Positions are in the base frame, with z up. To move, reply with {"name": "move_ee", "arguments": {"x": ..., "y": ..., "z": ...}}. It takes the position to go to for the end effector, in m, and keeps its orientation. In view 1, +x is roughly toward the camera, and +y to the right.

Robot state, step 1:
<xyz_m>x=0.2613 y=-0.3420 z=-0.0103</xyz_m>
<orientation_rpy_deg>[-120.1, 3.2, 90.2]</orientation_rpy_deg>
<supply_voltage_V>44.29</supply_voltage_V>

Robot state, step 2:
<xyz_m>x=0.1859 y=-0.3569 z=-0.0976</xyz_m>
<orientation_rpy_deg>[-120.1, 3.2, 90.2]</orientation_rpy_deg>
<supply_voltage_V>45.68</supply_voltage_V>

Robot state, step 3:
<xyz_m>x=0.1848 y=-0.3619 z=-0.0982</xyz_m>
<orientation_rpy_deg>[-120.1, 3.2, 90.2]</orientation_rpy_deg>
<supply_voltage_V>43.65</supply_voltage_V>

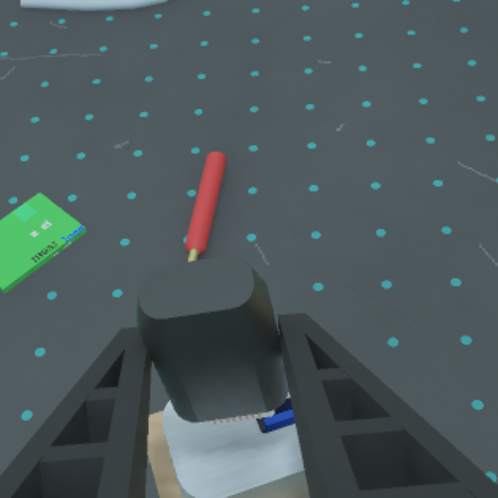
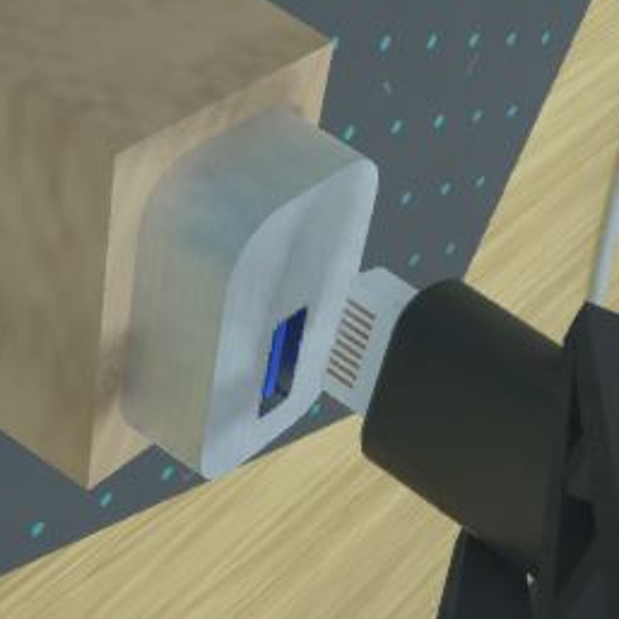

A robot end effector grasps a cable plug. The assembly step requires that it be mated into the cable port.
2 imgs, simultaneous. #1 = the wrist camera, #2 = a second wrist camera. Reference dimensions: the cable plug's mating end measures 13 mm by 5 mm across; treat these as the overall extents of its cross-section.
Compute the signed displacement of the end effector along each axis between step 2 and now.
x=-0.0011 y=-0.0050 z=-0.0006
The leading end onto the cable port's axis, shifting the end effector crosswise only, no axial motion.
{"name": "move_ee", "arguments": {"x": 0.1823, "y": -0.3523, "z": -0.0982}}
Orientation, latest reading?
[-120.1, 3.2, 90.2]
